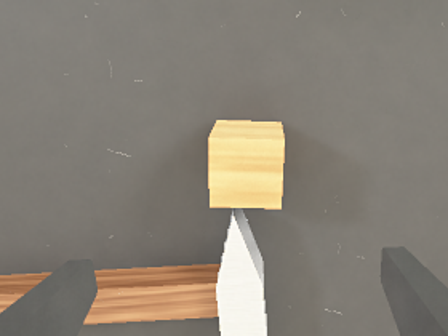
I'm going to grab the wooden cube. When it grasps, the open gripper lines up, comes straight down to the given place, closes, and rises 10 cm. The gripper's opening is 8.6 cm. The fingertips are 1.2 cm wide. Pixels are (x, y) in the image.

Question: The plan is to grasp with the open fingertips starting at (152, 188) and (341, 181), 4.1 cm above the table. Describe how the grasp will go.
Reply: The fingers miss it, and close on air.
